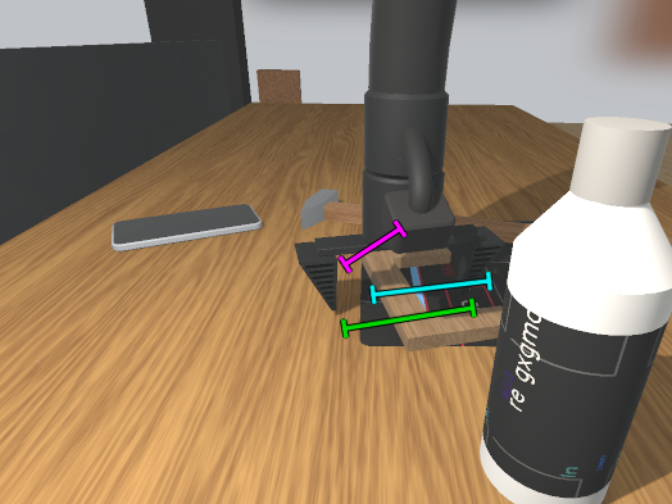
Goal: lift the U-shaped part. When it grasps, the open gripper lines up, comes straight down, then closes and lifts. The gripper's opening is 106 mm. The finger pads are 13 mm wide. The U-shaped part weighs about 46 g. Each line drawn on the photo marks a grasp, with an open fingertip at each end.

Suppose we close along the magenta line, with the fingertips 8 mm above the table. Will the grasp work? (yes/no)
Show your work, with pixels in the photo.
Open fingertips: (345, 264) and (400, 228)
Way in: clear.
The fingers overlap it by 4 mm from their tips.
They only catch its edge, so the first finger pushes it aside.
Answer: no
